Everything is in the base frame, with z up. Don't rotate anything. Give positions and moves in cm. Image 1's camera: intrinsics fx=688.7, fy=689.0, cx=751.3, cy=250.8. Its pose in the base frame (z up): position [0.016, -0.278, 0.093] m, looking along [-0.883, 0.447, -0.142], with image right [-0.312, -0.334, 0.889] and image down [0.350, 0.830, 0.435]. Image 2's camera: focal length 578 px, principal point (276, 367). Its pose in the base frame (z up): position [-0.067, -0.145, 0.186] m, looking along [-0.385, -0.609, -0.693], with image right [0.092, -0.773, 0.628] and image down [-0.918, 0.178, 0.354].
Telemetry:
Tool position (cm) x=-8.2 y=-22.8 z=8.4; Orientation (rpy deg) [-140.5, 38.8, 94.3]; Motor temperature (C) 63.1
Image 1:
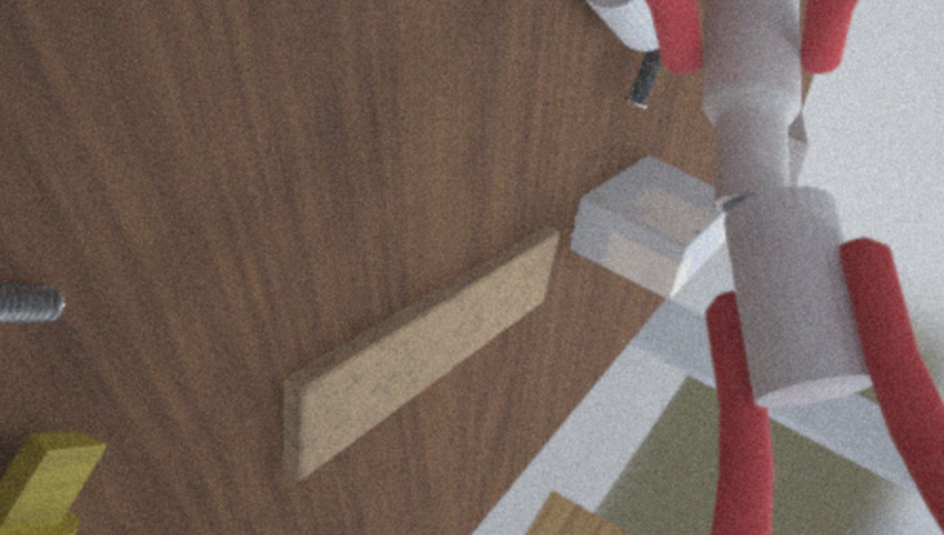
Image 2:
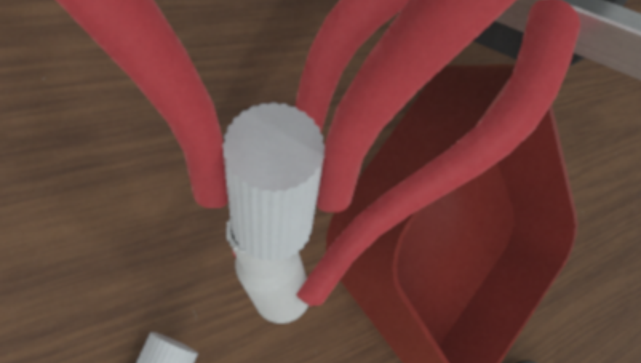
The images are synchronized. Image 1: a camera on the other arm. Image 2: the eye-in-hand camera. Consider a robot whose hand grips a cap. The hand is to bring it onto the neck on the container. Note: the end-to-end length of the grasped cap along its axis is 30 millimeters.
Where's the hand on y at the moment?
-22.8 cm
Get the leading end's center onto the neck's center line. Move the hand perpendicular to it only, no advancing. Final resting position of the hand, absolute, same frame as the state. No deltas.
x=-8.3 y=-22.5 z=8.0
